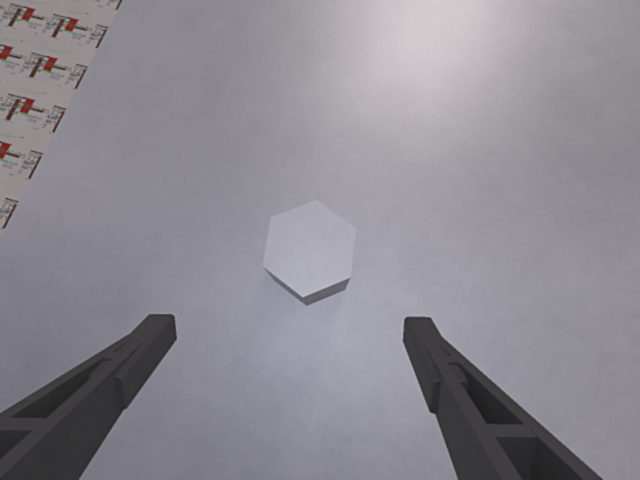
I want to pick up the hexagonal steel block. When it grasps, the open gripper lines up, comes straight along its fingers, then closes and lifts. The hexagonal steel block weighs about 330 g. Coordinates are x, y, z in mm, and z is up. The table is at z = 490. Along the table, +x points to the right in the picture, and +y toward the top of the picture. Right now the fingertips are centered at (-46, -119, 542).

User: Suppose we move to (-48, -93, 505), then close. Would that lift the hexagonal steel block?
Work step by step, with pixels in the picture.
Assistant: Open fingertips: (206, 272) and (380, 274)
Their height above the table: 15 mm
Way in: clear.
The fingers overlap it by 26 mm from their tips.
Width at the pads: 36 mm
Once gripped, the pads press on it about 5° from head-on.
Weight: about 330 g
Center of mass: (311, 256)
The pads can hold that.
Answer: Yes.
